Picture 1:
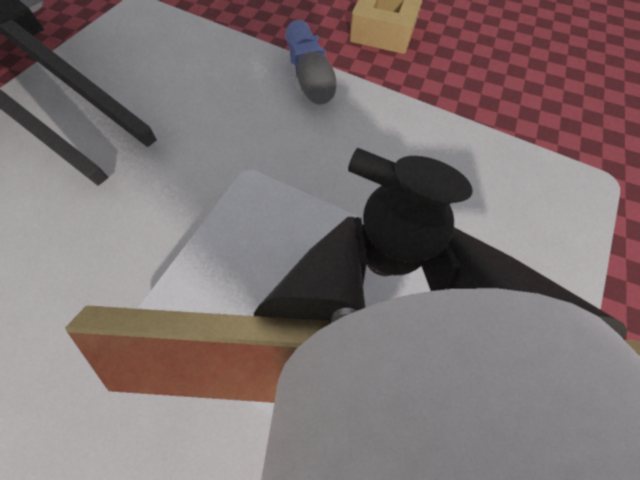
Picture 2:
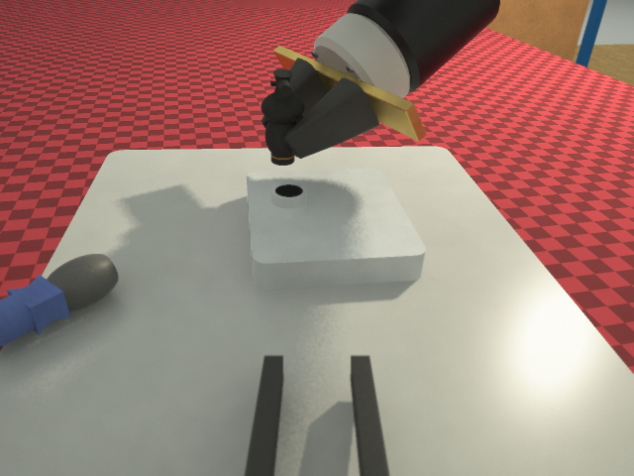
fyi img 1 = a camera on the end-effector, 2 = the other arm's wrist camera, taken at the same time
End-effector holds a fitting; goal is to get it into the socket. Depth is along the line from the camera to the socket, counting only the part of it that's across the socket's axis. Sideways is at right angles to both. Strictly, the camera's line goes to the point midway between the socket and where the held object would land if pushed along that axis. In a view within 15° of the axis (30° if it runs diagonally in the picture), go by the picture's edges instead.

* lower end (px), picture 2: (282, 161)
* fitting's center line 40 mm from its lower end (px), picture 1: (419, 200)
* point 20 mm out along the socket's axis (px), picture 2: (289, 156)
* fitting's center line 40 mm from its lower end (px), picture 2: (282, 90)
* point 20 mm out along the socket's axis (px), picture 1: (343, 234)
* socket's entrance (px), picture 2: (289, 190)
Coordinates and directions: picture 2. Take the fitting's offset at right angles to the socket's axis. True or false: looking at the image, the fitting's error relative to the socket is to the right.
False
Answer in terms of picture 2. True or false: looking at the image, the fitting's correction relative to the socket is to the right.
True
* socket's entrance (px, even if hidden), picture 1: (339, 255)
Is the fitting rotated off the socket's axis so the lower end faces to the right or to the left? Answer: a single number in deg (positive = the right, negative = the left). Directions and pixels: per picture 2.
0
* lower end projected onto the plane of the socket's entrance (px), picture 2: (282, 178)
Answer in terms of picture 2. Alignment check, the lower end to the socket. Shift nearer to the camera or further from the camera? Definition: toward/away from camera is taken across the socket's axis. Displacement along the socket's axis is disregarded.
nearer
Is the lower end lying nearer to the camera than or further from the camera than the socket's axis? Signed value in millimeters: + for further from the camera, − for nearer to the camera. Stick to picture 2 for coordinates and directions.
+15.4
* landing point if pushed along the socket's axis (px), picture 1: (377, 268)
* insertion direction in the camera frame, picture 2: [-0.03, 0.85, 0.53]
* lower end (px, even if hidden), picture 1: (383, 258)
